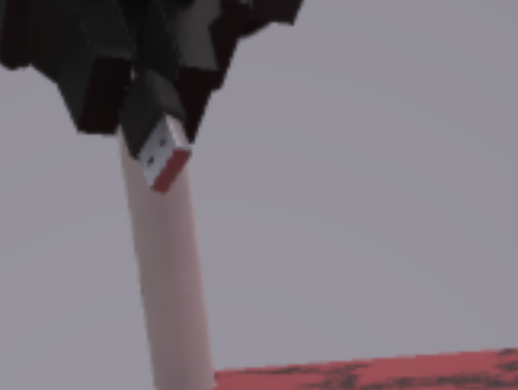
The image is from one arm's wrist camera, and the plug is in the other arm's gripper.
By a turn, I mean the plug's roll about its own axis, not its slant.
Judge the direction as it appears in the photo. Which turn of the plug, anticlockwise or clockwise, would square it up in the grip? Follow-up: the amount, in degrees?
17 deg anticlockwise
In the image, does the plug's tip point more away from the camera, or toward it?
toward
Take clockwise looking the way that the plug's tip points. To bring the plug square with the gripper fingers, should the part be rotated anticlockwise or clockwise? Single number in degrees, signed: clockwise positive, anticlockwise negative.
17
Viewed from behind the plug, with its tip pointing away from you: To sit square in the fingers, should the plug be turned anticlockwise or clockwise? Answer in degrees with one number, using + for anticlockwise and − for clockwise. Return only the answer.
-17
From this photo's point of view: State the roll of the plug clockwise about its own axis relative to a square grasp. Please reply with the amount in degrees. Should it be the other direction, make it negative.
17
